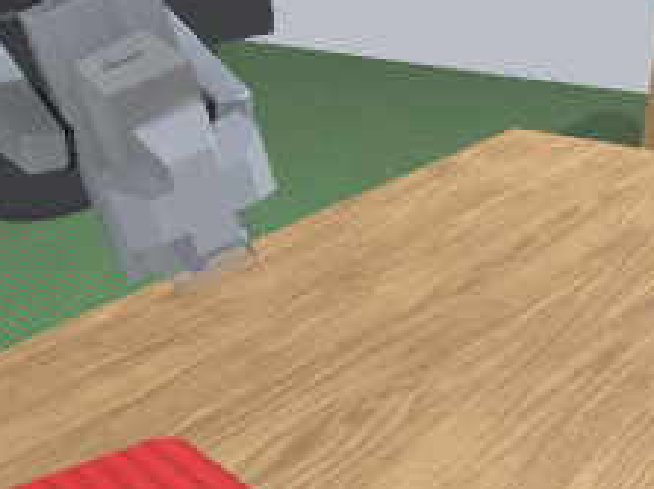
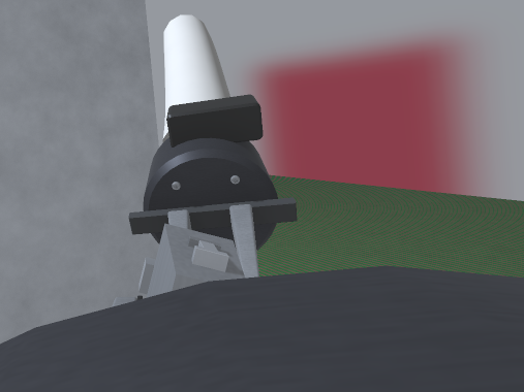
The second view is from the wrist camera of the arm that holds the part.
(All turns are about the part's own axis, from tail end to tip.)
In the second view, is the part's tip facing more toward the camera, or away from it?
away
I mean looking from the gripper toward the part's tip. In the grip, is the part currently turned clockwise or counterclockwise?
clockwise
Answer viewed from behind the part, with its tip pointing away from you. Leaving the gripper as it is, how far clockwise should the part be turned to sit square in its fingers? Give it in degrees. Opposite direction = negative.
-14
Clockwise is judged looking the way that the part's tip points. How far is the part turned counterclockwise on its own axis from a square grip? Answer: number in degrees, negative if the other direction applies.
-14
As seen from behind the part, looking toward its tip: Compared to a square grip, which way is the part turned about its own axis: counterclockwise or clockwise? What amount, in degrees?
14 degrees clockwise
